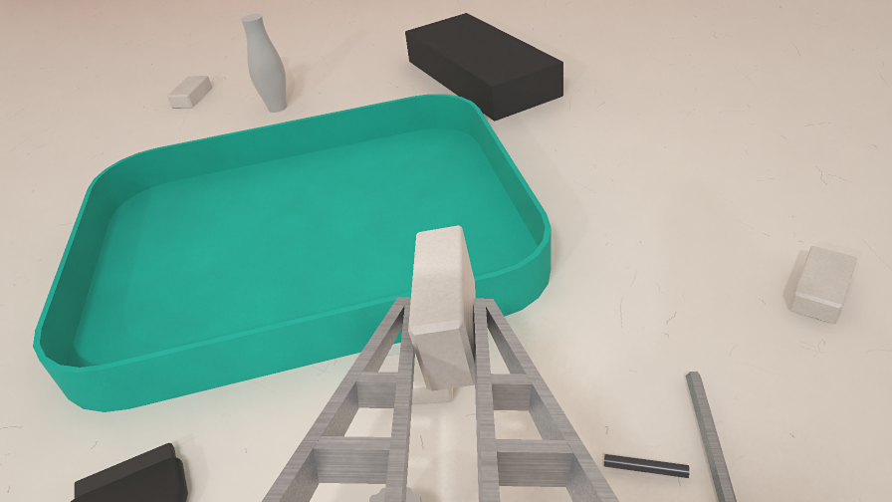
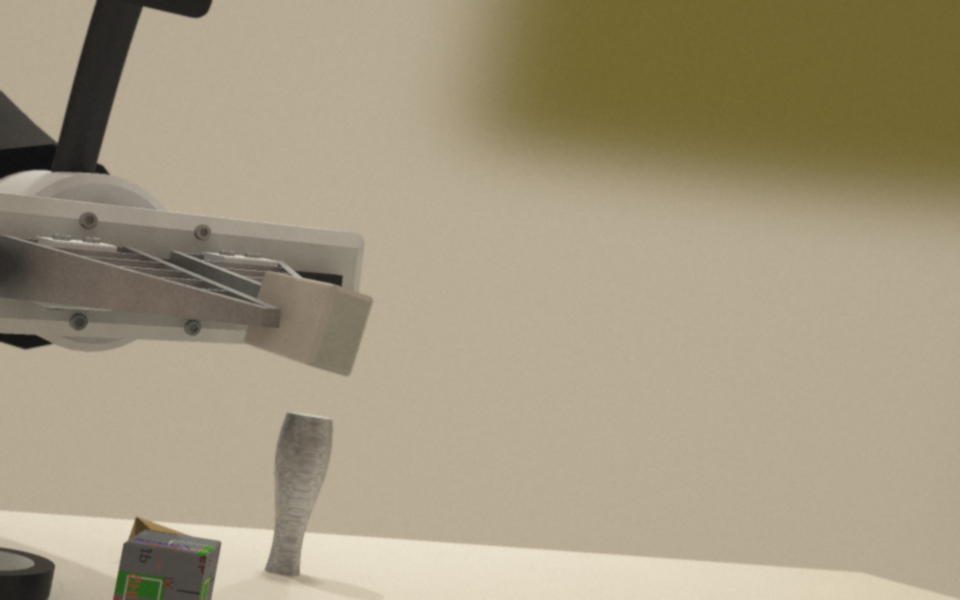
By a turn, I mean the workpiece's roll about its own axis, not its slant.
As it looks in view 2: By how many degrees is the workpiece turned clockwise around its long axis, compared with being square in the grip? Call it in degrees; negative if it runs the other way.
13
